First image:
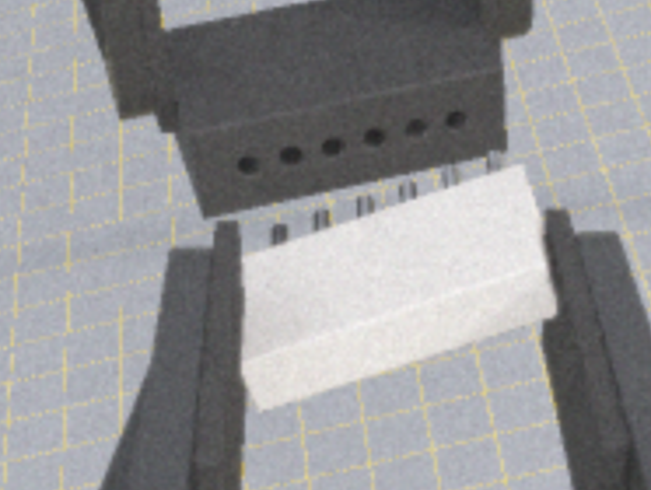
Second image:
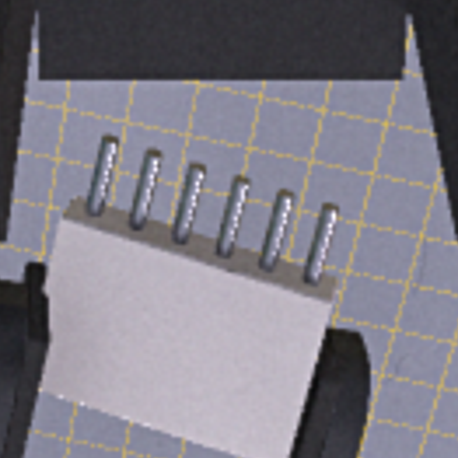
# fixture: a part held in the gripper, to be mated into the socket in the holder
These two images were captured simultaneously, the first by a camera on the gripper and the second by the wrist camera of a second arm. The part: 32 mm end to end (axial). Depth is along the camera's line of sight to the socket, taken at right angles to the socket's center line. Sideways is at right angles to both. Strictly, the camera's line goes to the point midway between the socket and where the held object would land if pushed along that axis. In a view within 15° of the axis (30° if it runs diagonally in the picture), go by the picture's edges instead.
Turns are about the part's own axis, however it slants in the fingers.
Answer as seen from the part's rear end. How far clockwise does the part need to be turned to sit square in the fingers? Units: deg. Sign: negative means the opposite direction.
18

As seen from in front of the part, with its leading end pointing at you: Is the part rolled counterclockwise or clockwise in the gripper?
clockwise

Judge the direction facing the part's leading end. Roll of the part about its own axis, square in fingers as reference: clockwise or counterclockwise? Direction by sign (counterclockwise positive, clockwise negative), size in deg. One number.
-18

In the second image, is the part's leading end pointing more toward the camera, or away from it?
toward

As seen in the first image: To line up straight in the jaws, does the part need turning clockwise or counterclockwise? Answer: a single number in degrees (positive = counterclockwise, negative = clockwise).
-18
